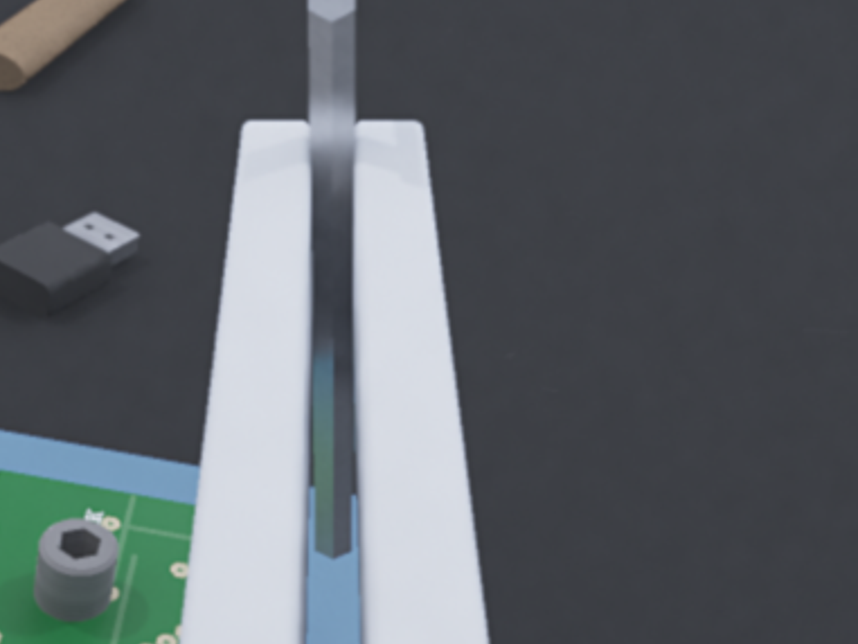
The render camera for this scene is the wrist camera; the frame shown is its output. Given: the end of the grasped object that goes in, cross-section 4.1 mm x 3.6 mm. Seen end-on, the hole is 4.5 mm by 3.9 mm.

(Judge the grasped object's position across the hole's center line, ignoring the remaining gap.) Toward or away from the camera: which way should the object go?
Toward the camera

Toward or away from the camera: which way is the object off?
Away from the camera

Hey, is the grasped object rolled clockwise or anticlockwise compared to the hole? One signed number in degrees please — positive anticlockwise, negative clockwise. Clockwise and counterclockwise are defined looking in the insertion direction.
2

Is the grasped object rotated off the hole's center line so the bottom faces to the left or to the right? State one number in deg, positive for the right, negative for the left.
10

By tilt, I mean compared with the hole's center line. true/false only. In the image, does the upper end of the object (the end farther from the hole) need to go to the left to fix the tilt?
false

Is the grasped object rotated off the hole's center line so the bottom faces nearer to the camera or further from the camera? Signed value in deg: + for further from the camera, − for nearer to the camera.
5

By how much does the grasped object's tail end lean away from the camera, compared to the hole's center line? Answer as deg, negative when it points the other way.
-5

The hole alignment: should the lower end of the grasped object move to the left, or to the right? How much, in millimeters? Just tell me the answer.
left, 24.1 mm

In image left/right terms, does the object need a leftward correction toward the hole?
Yes
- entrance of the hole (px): [79, 543]
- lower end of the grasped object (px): [333, 545]
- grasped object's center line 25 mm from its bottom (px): [332, 334]
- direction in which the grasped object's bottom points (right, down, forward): [0.03, 0.90, 0.43]
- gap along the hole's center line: 2.8 mm
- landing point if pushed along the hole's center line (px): [328, 568]
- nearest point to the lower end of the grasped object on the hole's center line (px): [82, 519]
